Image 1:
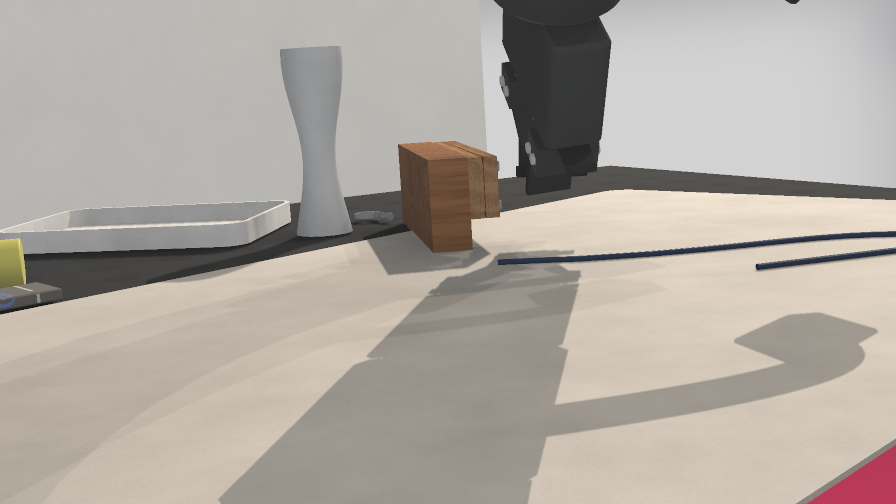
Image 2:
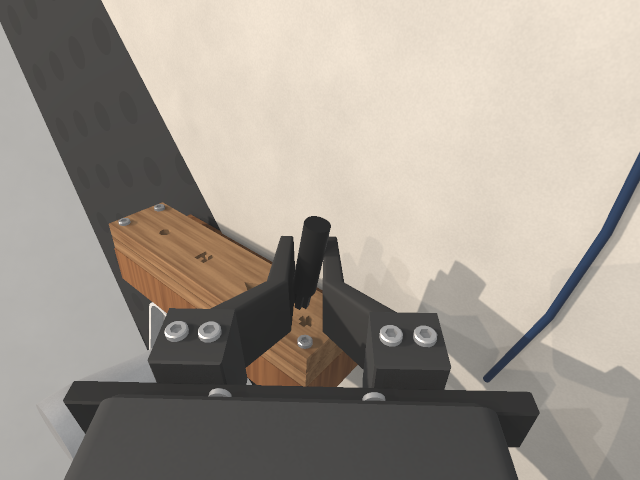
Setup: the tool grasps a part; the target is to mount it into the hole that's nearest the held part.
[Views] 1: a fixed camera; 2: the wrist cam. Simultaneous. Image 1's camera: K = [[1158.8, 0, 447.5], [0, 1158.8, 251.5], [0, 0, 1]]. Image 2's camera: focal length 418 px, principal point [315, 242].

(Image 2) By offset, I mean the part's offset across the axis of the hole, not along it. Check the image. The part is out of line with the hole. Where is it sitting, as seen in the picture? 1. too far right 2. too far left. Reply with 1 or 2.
2
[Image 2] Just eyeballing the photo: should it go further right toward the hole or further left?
It should go further right.
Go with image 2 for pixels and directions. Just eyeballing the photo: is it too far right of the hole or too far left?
It's too far left.
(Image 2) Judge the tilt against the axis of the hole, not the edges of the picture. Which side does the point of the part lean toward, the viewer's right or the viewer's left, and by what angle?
The viewer's left, 7°
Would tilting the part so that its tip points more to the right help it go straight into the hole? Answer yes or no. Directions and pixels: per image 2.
yes
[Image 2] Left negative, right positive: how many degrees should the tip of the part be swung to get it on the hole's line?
7°
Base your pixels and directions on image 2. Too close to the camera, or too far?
Too close.
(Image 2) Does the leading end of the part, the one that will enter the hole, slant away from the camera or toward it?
away
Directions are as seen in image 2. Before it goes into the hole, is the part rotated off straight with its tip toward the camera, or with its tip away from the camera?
It's rotated with its tip away from the camera.
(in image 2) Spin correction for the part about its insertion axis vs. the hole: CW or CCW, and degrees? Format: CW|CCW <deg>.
CW 13
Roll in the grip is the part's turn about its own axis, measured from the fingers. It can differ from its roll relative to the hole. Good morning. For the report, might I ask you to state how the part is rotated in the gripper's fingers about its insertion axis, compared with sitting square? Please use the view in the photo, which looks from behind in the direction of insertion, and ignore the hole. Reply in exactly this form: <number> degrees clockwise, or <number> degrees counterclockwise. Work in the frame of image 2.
25 degrees clockwise
